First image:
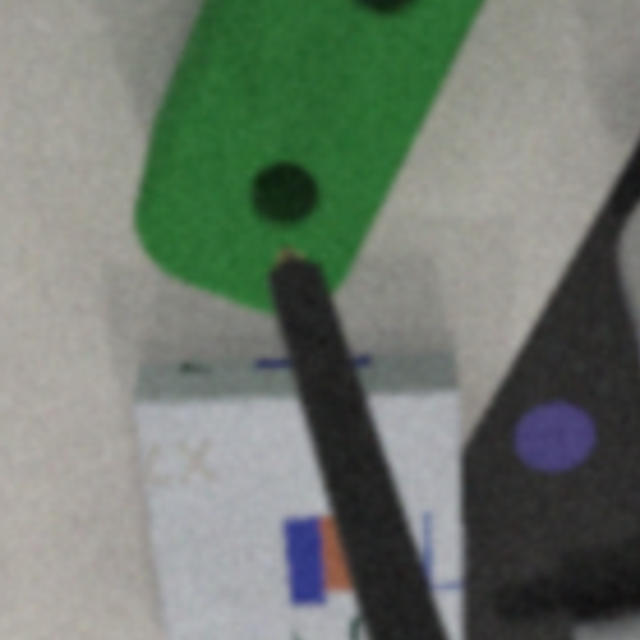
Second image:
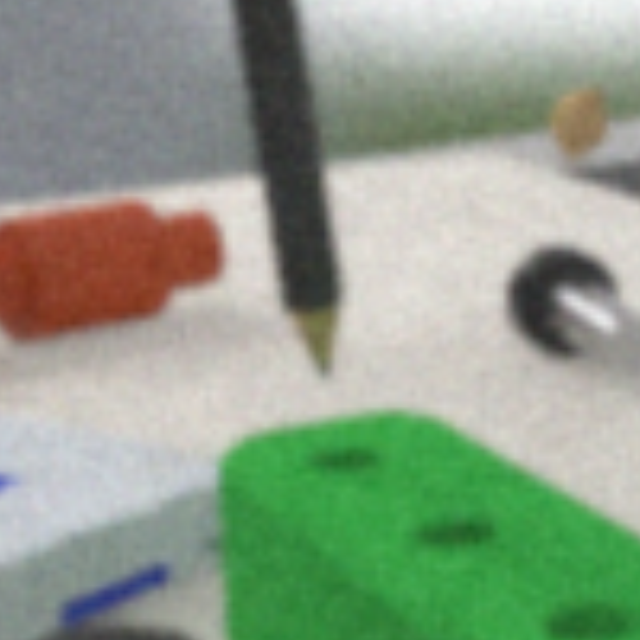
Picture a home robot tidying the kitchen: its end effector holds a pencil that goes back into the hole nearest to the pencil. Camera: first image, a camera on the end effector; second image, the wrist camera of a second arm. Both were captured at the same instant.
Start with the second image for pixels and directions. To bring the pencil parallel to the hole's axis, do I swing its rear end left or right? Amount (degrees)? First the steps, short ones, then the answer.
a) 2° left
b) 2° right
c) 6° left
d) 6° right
Leading end at (326, 379)
30 mm back along its center line: (285, 128)
If it were straight, that would be at (314, 119)
The difference has a component of 29.2 px left
At about 9.37 px/mm, that's 29.2 / 9.37 = 3.1 mm
Its rear end leans asin(3.1 / 30) = 6° that way, so its leading end points right
=> d

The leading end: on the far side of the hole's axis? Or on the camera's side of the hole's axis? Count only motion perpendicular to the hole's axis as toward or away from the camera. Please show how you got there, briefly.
The second image: leading end at (326, 379), hole at (348, 457)
The first image: leading end at (284, 247), hole at (284, 195)
Let g be the gap along the axis, d the offset away from the second image's camera, and s the offset to the right in the second image
s ≈ -2.1 mm
In the second image it looks 8.9 mm out along the axis: 0.95 g + 0.3 d = 8.9
In the first image it looks 0.4 mm across the axis (right is positive): -0.65 d - 0.76 s = 0.4
Solving: g = 8.8 mm, d = 1.8 mm
=> Far side

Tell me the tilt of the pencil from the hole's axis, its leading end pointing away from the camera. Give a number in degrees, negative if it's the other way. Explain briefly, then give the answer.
If it were straight, the pencil would be seen about 75° from end-on
It's seen about 68° from end-on
Its rear end leans 75 - 68 = 7° towards the camera, so its leading end points away from the camera
=> +7

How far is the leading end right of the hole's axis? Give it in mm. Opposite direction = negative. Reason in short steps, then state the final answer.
Leading end at (326, 379), hole at (348, 457)
Gap along the axis ≈ 8.7 mm
Pushed straight in, it lands at (329, 453)
Its miss has a component of 18.7 px left
Scale that way ≈ 9.06 px/mm
Offset = 18.7 / 9.06 = 2.1 mm
=> -2.1
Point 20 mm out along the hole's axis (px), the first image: (280, 270)
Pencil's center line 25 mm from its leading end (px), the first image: (315, 347)
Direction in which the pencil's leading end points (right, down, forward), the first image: [-0.24, -0.57, 0.79]
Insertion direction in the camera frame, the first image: [-0.08, -0.59, 0.81]
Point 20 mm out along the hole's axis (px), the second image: (341, 285)
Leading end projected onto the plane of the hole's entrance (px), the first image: (286, 216)

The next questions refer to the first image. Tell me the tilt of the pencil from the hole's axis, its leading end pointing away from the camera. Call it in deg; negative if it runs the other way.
+1
